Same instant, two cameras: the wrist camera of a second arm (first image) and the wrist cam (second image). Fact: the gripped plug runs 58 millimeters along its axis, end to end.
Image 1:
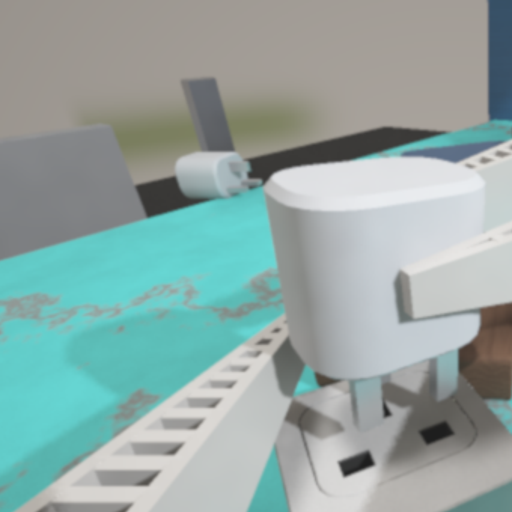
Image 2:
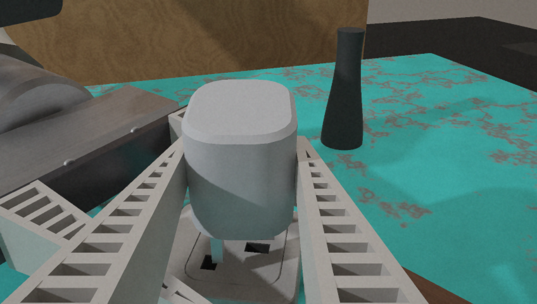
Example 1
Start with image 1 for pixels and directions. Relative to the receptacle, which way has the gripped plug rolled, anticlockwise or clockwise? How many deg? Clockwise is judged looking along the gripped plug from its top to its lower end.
Anticlockwise, 8°

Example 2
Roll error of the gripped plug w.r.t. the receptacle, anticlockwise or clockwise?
Anticlockwise

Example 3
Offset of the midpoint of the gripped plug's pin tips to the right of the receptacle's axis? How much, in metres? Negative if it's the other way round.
0.0027

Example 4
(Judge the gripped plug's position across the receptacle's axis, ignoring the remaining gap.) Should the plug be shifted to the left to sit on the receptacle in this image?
Yes

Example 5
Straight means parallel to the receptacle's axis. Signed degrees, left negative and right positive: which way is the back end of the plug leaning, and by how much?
+4°

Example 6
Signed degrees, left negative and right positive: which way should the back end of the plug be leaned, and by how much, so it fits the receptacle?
-4°

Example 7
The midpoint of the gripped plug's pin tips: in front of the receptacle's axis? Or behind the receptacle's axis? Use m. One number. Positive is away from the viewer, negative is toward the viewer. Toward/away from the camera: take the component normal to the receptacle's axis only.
0.0042

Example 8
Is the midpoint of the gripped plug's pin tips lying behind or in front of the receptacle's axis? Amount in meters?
Behind, 0.0042 m

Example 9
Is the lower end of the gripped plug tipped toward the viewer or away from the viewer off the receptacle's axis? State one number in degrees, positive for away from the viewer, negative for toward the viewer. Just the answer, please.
-2
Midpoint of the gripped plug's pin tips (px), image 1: [390, 391]
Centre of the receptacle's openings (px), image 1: [385, 424]
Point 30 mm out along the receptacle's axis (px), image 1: [370, 332]
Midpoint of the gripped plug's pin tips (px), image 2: [245, 237]
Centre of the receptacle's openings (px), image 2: [239, 246]
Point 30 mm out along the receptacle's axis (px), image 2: [236, 184]
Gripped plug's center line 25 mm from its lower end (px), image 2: [243, 186]
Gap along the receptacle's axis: 0.0078 m
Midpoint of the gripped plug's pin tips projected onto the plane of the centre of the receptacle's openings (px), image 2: [245, 252]
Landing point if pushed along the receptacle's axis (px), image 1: [393, 412]
